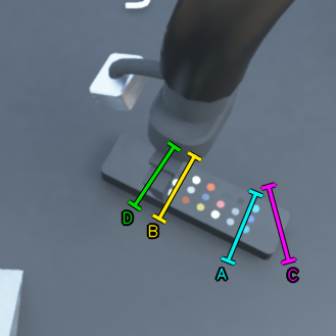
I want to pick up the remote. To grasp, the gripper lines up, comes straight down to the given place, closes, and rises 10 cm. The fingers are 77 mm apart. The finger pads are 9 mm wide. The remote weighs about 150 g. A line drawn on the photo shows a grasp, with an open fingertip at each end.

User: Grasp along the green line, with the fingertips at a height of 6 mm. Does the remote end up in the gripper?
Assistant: Yes
